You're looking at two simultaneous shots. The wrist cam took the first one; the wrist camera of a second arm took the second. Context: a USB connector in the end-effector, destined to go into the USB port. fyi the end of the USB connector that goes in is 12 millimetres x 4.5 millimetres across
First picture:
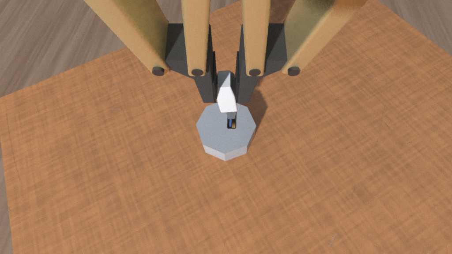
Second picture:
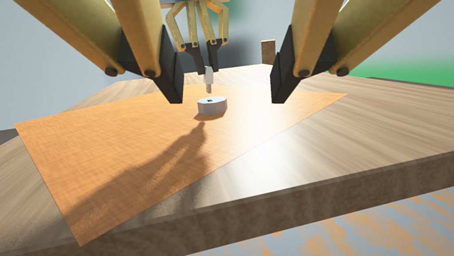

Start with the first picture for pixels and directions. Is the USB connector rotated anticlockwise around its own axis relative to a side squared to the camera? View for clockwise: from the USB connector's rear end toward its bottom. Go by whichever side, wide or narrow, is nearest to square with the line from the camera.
no
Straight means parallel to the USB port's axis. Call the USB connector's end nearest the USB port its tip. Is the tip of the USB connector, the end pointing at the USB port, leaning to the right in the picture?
Yes
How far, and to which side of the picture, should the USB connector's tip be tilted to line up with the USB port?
5.5° to the left
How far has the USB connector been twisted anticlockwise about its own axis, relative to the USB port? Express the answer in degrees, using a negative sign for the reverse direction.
2.4
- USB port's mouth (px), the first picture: [231, 119]
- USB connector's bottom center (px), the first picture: [231, 110]
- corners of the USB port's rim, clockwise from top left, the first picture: [228, 111], [235, 111], [235, 128], [227, 127]
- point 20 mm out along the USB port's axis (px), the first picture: [231, 104]
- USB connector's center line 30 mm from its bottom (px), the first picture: [224, 82]
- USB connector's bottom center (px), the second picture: [208, 92]
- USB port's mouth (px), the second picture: [209, 100]
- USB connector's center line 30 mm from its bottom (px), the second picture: [208, 68]
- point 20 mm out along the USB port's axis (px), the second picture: [207, 85]
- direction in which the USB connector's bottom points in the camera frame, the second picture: [0.00, 0.95, 0.31]
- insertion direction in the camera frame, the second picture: [0.10, 0.94, 0.33]
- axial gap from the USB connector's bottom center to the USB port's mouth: 11 mm
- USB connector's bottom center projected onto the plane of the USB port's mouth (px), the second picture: [209, 100]
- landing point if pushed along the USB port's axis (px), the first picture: [231, 118]
